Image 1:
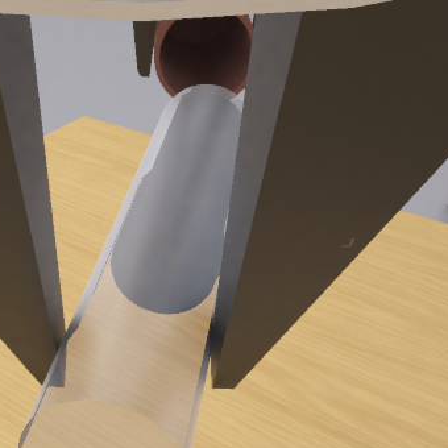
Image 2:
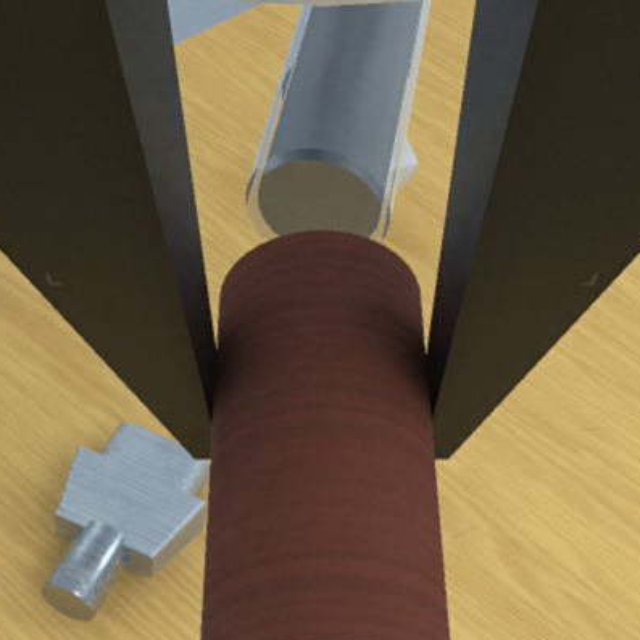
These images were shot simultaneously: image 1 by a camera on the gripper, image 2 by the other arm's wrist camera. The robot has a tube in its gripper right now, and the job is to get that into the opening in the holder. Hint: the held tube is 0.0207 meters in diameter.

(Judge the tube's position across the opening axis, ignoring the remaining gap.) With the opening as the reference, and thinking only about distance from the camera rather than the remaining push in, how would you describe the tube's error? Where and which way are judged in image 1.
Further from the camera than the target
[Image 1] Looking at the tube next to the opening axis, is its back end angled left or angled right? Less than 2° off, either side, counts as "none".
left
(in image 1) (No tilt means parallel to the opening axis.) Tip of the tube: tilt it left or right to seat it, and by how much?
Left by 10°
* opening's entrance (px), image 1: (205, 56)
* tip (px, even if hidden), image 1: (206, 130)
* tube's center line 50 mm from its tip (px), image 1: (171, 241)
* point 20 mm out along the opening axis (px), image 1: (211, 85)
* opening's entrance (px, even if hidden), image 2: (320, 305)
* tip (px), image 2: (316, 214)
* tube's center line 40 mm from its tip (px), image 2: (357, 47)
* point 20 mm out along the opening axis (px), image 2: (318, 190)
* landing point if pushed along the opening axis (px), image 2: (318, 350)
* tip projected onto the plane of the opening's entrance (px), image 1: (200, 92)
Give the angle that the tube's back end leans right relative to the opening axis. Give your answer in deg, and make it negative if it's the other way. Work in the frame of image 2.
10
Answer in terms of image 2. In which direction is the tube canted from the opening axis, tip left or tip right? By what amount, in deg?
left, 10°
